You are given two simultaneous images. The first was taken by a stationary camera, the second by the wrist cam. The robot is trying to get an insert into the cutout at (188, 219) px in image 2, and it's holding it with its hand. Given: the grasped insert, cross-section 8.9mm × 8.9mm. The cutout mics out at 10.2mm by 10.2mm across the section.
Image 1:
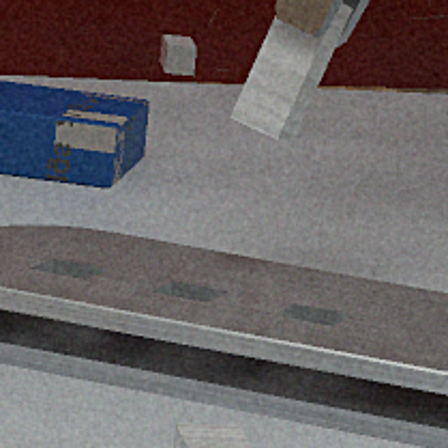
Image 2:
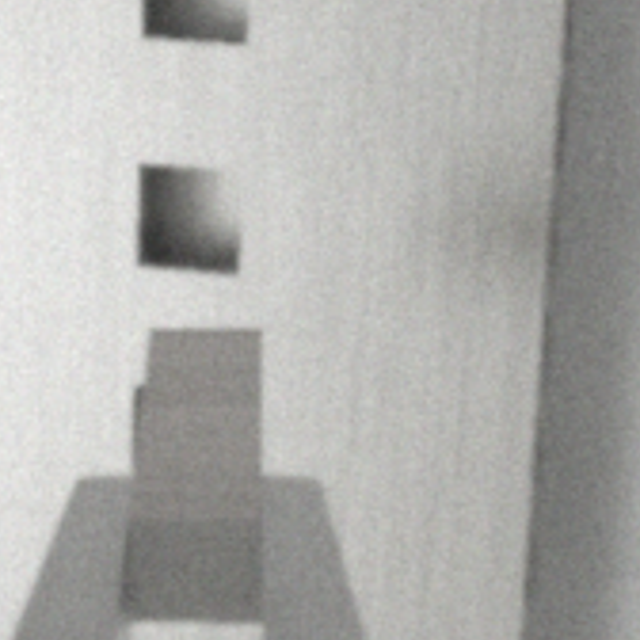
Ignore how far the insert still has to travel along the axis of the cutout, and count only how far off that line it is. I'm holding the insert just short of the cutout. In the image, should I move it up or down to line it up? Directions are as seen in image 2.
up
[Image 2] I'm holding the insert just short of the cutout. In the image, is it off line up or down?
down
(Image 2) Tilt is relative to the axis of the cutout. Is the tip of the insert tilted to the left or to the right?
The tip is tilted to the left.
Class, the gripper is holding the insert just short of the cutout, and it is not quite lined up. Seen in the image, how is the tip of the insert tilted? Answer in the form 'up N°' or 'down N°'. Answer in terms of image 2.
up 15°
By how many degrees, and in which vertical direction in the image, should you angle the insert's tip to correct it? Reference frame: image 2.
15° down
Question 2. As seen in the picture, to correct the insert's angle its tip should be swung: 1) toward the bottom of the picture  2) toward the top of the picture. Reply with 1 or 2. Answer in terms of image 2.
1
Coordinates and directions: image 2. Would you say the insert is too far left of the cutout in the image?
No
